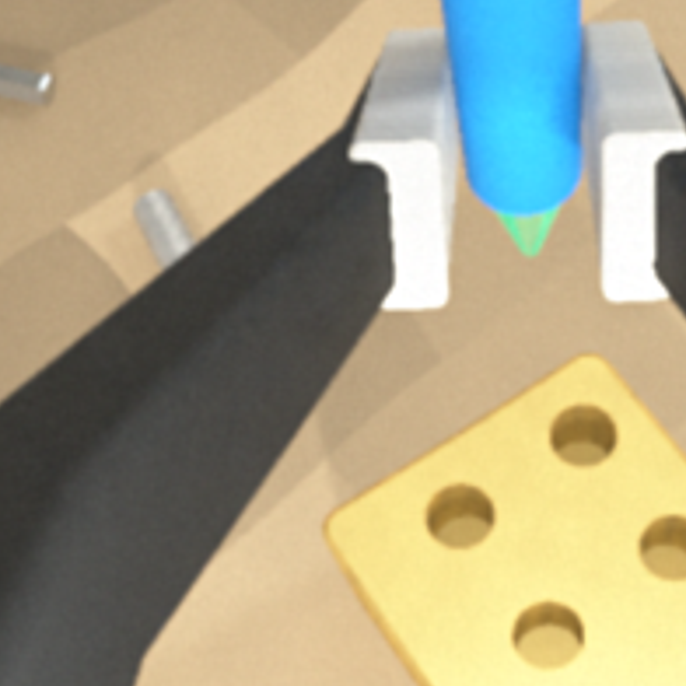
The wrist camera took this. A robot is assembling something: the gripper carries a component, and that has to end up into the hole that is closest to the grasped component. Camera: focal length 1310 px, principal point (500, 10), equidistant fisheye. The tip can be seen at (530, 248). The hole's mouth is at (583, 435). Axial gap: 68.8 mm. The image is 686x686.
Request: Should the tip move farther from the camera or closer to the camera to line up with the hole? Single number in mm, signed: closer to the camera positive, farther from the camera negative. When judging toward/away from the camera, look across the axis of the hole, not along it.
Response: 0
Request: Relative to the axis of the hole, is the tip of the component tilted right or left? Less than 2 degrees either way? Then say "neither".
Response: neither
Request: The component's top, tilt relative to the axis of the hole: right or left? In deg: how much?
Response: left, 1 degree
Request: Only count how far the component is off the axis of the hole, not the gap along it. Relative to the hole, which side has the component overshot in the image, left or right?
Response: Left
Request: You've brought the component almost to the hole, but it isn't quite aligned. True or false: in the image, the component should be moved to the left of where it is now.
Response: False
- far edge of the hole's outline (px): (583, 404)
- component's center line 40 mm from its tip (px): (516, 68)
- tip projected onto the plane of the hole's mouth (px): (537, 433)
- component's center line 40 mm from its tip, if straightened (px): (523, 67)
